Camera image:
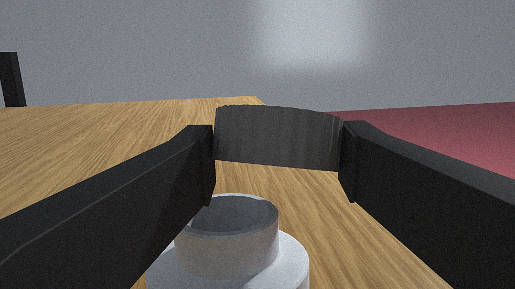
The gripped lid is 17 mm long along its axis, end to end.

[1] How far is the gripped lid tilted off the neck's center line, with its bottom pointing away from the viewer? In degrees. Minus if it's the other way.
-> -17
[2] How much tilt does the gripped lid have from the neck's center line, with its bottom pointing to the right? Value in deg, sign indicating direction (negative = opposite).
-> -8
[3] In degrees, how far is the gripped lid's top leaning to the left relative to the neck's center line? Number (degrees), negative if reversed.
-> -8
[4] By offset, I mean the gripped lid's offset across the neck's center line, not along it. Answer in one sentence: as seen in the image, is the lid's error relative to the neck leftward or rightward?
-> Its error is rightward.
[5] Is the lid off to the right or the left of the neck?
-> It's off to the right.
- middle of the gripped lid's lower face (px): (274,165)
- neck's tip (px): (225,211)
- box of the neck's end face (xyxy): [174, 193, 275, 235]
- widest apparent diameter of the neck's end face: 102 px
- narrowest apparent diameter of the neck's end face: 42 px
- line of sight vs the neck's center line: 66°
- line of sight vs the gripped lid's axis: 90°
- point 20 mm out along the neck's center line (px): (222,154)
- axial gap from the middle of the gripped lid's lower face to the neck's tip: 1.56 cm
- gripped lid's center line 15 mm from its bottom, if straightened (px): (273,120)
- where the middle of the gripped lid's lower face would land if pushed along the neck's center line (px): (275,209)
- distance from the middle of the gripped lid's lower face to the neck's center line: 1.67 cm
